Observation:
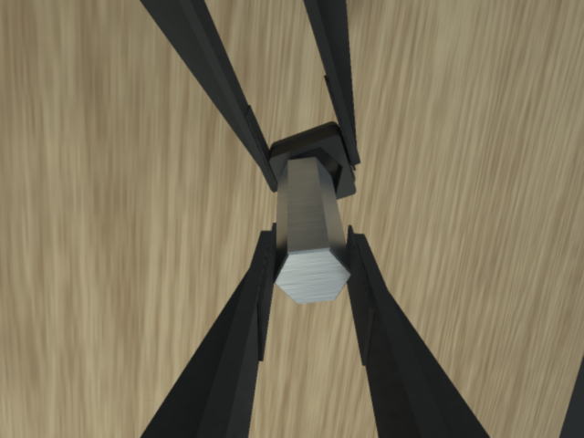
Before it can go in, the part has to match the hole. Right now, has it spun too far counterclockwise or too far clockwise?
clockwise
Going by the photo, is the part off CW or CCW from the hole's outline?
It's off 12.7° CW.
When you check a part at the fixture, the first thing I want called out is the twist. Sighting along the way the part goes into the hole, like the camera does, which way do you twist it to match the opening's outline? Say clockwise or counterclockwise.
counterclockwise
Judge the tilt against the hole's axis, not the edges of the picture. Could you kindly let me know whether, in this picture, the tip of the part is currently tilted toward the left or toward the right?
The tip is tilted toward the left.
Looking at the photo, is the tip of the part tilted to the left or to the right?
To the left.
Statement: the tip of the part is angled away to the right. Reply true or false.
false
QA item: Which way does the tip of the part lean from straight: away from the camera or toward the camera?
The tip leans 6.9° toward the camera.
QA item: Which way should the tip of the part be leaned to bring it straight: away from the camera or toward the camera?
The tip should be leaned 6.9° away from the camera.
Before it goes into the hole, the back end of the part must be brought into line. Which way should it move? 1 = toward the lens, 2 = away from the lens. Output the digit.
1
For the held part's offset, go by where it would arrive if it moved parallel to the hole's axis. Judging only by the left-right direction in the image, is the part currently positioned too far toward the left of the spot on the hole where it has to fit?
Yes
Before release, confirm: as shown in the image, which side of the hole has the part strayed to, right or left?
Left
